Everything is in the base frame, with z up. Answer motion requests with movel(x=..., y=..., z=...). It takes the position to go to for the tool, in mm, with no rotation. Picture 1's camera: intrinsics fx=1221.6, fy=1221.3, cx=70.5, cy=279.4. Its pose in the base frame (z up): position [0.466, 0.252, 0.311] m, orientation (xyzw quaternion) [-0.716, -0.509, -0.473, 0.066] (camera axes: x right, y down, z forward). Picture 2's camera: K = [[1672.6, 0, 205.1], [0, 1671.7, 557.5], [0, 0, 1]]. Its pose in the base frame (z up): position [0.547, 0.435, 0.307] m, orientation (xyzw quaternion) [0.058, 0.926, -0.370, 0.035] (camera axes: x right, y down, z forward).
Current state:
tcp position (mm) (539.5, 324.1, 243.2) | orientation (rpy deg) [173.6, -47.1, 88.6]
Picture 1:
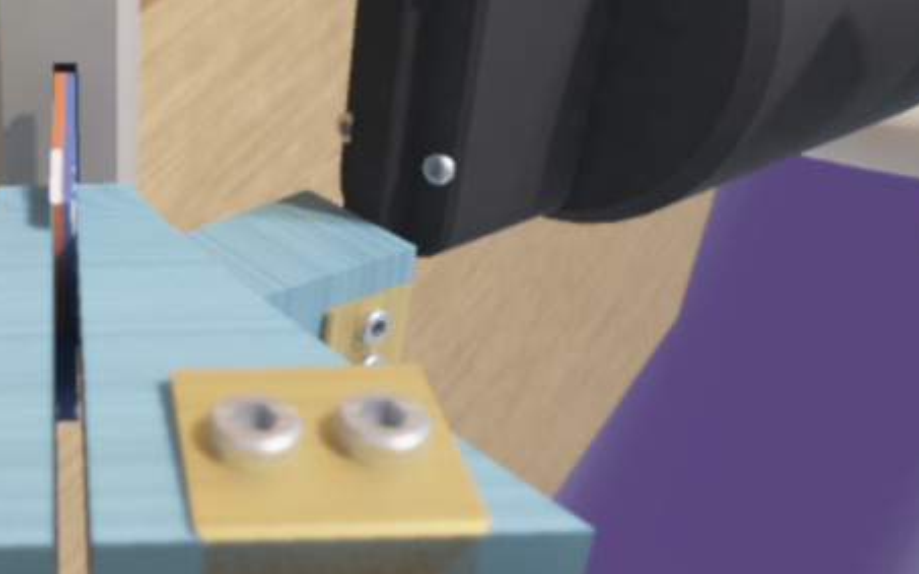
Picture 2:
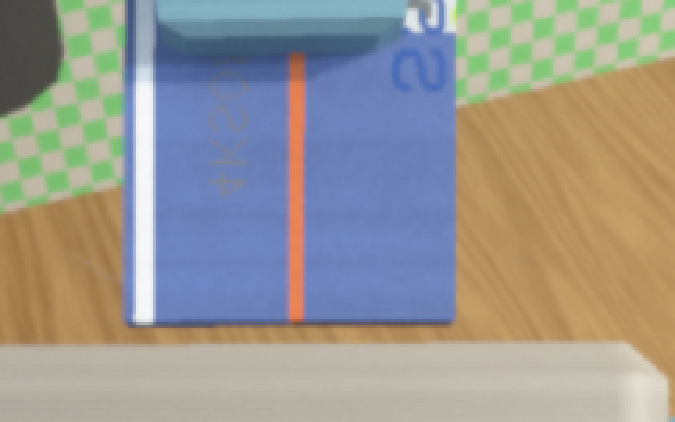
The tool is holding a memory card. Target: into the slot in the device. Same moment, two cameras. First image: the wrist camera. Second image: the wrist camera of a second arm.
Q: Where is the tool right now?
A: (539.5, 324.1, 243.2)
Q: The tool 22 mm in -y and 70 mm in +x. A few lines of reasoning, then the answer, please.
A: Now at (539.5, 324.1, 243.2)
Move by (70.0, -22.0, 0.0)
x: 539.5 + 70.0 = 609.5
y: 324.1 - 22.0 = 302.1
z: 243.2 + 0.0 = 243.2
So: movel(x=609.5, y=302.1, z=243.2)
